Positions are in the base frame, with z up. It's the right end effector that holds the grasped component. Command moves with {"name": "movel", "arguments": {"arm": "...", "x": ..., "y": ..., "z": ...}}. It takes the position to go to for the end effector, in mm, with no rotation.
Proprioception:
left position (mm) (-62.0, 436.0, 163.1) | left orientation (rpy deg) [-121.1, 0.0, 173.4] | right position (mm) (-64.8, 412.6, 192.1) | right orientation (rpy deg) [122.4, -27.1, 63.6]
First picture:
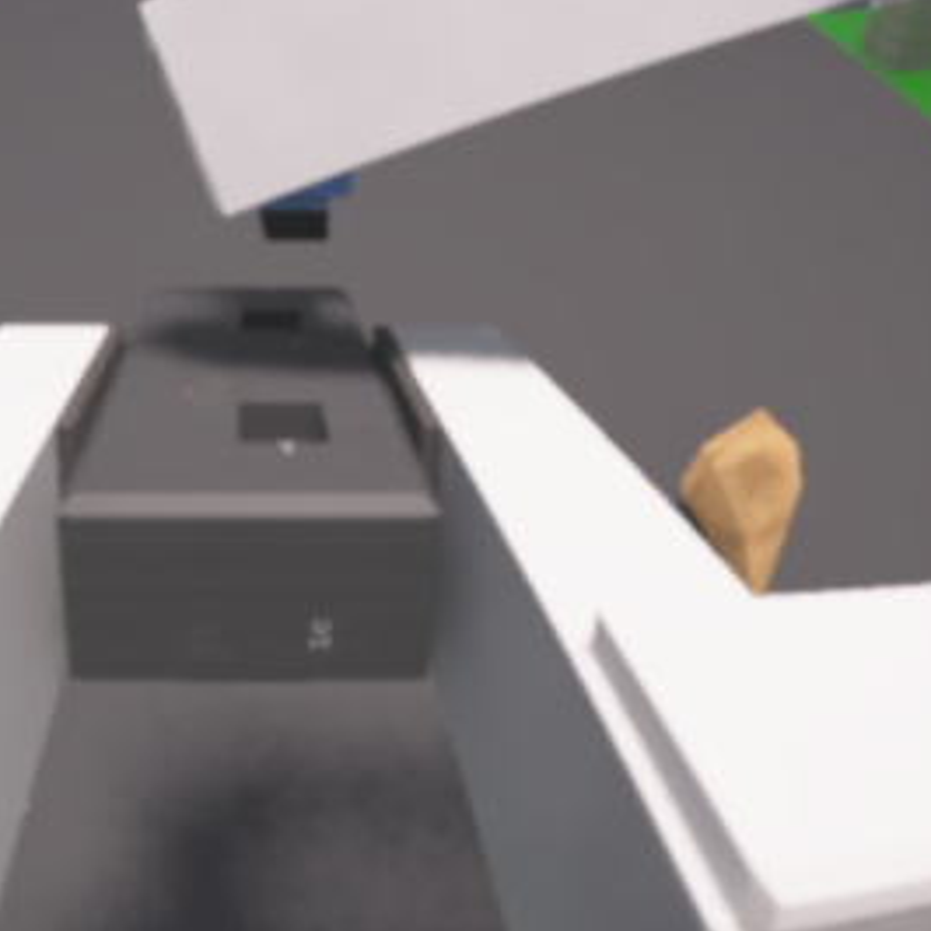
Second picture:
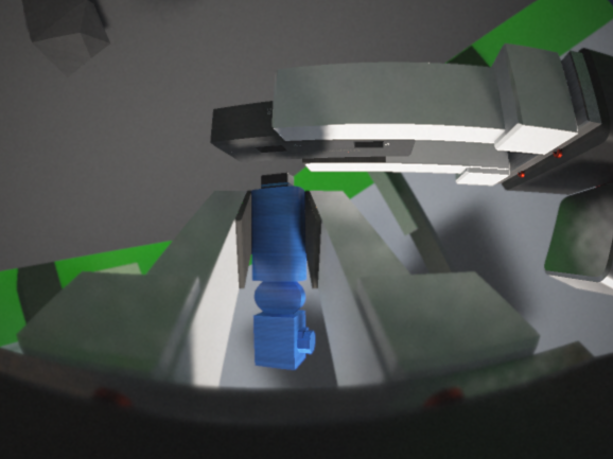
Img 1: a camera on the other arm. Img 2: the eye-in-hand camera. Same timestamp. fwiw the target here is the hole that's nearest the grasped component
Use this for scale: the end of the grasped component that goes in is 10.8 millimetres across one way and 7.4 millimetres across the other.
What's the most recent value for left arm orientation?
[-121.1, 0.0, 173.4]

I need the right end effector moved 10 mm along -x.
{"name": "movel", "arguments": {"arm": "right", "x": -74.8, "y": 412.6, "z": 192.1}}
